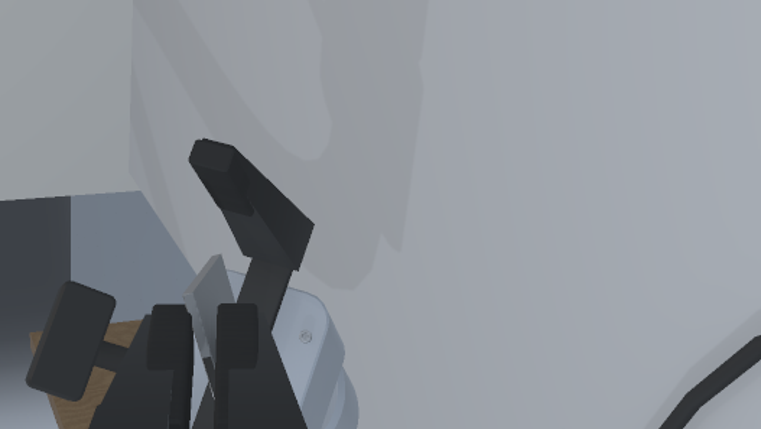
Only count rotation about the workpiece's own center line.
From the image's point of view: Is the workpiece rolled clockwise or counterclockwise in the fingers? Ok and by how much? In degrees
Counterclockwise, 15°
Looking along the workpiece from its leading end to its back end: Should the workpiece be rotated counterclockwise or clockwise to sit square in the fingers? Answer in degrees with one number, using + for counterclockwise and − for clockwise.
15
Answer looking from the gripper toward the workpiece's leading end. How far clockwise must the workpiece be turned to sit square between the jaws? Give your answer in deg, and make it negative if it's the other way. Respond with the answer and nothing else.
15
